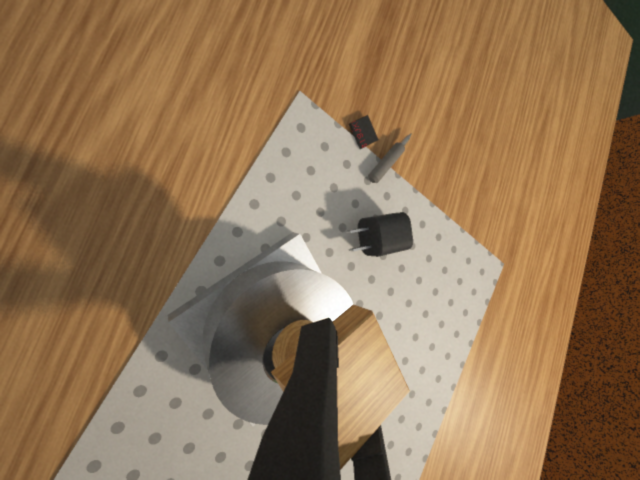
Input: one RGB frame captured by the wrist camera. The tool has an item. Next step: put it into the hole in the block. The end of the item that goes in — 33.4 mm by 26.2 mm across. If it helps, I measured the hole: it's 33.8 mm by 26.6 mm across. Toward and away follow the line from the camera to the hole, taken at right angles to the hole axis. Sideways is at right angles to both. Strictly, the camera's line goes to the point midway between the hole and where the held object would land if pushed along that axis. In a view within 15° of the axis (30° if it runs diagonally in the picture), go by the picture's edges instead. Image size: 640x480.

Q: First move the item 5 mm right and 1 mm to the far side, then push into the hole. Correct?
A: No. That move goes the wrong way. Tilt the item's rear end 6° left and 3° to the far side, pivoting on its tip. Roll it 3° counterclockwise, as seen from its rear end. Move the item 5 mm left and 1 mm to the far side. Then guide it straight in.
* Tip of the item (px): (300, 349)
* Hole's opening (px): (292, 354)
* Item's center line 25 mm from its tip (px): (323, 366)
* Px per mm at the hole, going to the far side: 1.5
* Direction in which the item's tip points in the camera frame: [-0.51, -0.01, 0.86]
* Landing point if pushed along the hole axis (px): (297, 346)
